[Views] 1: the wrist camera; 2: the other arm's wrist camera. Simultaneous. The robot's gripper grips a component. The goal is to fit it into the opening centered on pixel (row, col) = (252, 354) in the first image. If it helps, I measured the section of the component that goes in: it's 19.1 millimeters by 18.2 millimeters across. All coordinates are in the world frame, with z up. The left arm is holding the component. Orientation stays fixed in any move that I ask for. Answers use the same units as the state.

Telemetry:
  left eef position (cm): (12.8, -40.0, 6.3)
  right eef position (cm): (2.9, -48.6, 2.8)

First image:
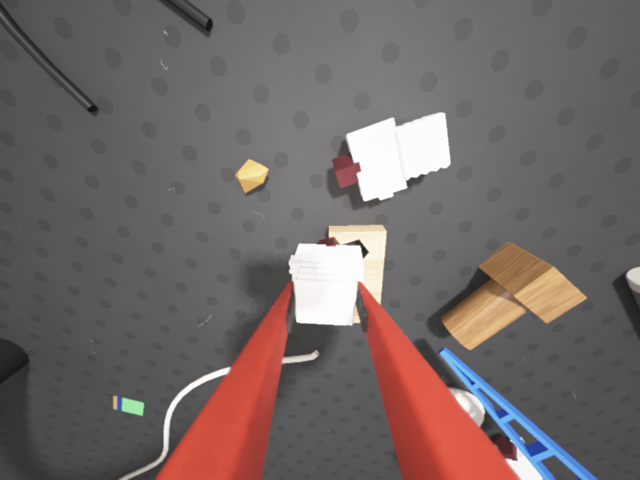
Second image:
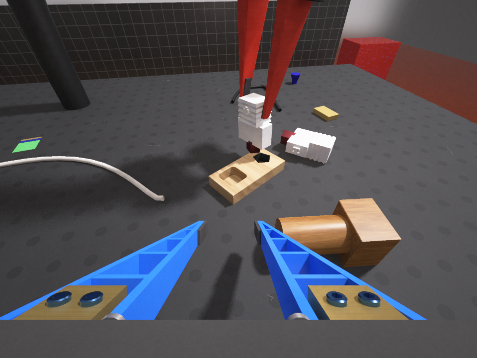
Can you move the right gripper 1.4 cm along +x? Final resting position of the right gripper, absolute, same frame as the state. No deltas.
(4.3, -48.6, 2.8)
